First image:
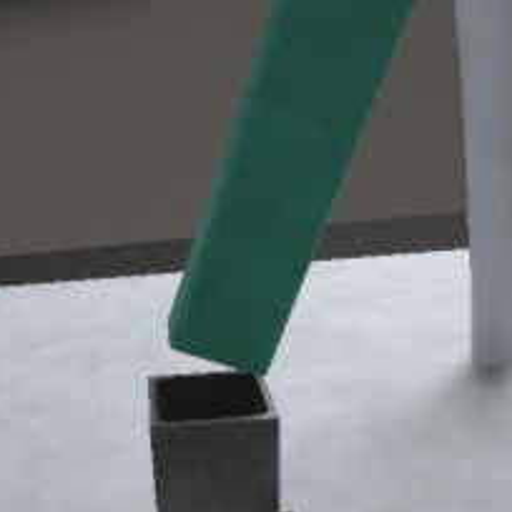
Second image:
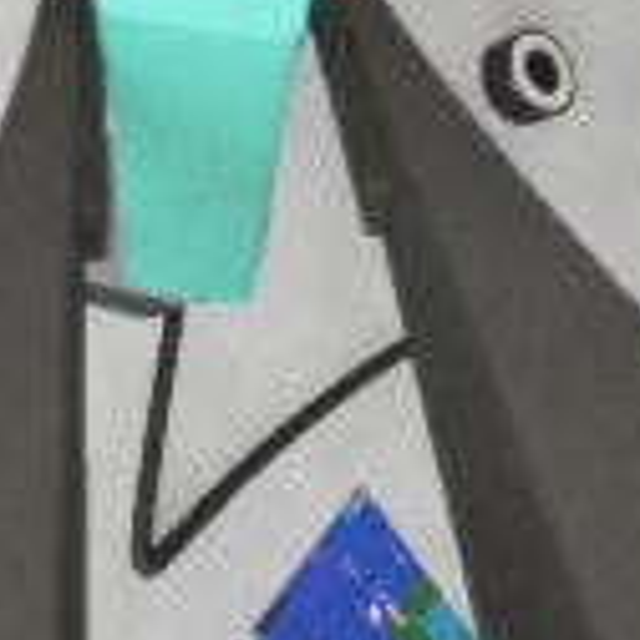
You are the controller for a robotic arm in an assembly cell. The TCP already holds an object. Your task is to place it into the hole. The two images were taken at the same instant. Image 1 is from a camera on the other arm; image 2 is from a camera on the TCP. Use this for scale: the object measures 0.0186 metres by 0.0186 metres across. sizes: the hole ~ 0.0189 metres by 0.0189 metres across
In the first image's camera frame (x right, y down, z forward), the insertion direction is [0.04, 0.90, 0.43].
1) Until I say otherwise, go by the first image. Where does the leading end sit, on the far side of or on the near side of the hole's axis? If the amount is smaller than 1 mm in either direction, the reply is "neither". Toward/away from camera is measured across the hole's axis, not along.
Far side
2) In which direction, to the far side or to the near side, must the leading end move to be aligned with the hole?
Near side
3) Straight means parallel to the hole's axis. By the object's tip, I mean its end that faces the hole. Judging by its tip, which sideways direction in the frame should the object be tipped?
Right
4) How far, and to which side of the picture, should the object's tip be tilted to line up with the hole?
21.4° to the right
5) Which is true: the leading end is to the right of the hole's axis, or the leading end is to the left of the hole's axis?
Right
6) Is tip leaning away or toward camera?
toward
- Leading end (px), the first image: [215, 347]
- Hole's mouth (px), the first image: [209, 395]
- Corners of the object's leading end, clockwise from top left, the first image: [166, 319], [254, 345], [268, 378], [169, 349]
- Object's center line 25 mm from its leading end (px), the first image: [261, 218]
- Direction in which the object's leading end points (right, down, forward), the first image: [-0.32, 0.88, 0.35]
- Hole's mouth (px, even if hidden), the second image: [210, 173]
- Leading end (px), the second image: [198, 231]
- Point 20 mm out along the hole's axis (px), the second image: [264, 136]
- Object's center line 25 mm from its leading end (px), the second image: [201, 177]
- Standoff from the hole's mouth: 4.9 mm
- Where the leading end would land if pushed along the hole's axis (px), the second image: [186, 239]
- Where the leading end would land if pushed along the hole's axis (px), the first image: [216, 371]
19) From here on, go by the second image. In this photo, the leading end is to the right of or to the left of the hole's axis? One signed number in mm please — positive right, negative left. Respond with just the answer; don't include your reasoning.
-3.9
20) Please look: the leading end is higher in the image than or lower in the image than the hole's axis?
Lower
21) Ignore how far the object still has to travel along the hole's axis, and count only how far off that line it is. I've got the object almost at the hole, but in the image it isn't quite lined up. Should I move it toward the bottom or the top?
top
